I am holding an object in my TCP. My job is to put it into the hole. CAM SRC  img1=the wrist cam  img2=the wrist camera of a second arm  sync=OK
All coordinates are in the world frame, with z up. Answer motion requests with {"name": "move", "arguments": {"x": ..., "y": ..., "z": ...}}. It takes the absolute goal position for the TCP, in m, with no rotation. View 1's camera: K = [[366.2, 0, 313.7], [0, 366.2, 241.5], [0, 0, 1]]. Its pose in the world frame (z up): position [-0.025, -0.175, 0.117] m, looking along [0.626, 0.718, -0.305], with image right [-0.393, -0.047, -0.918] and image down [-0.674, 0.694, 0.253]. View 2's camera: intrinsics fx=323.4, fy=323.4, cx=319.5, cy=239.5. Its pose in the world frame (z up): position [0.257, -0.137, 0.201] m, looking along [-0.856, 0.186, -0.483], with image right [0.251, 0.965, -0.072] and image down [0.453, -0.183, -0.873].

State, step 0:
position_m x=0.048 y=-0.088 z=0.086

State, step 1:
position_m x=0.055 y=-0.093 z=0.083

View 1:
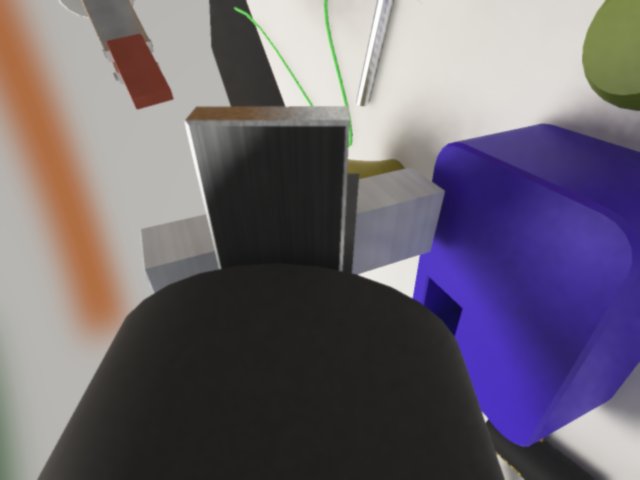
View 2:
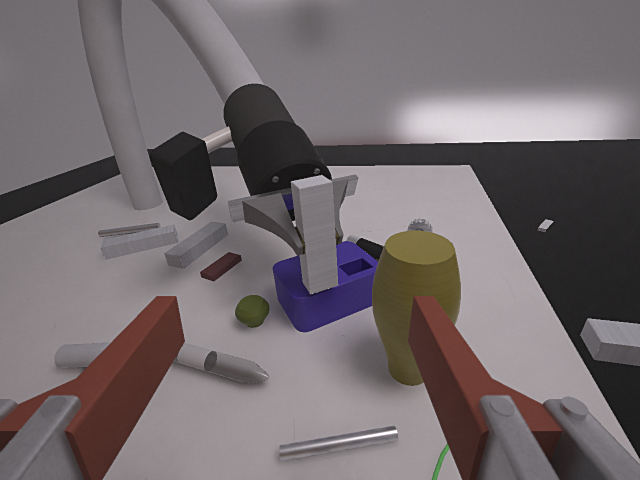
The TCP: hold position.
{"name": "move", "arguments": {"x": 0.055, "y": -0.093, "z": 0.083}}

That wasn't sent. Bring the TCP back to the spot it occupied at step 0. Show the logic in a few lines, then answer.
Now at x=0.055 y=-0.093 z=0.083
Move by x=-0.007 y=0.005 z=0.003
x: 0.055 - 0.007 = 0.048
y: -0.093 + 0.005 = -0.088
z: 0.083 + 0.003 = 0.086
So: {"name": "move", "arguments": {"x": 0.048, "y": -0.088, "z": 0.086}}

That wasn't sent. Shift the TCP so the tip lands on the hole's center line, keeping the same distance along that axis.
{"name": "move", "arguments": {"x": 0.033, "y": -0.055, "z": 0.083}}
